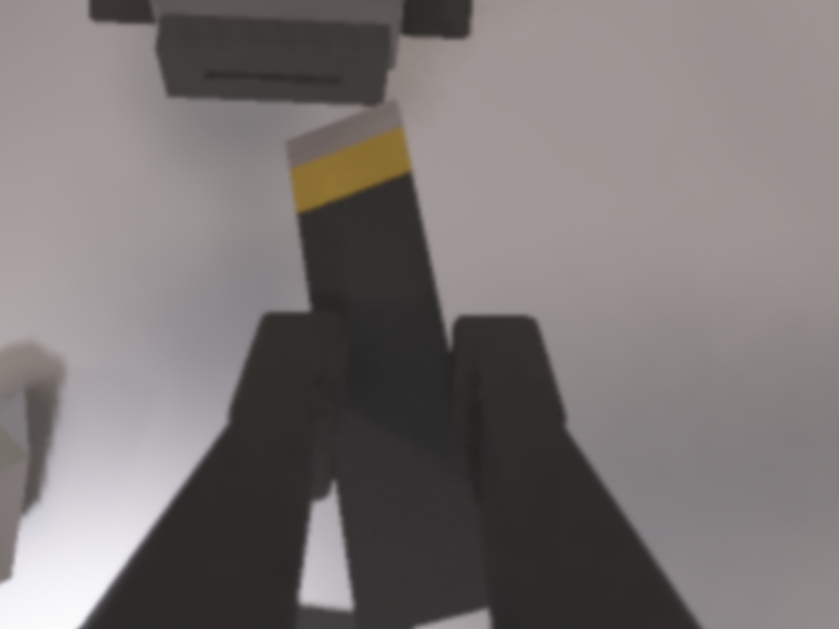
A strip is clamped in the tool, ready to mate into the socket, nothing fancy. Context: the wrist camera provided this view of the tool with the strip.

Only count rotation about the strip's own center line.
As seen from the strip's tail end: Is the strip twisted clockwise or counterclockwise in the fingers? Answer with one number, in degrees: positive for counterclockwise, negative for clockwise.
26
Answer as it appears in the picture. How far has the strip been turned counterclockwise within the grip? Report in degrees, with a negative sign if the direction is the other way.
26
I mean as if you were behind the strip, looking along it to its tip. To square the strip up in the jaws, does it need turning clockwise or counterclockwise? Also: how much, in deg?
Clockwise, 26°
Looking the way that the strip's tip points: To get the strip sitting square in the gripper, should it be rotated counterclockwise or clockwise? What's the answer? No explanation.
Clockwise
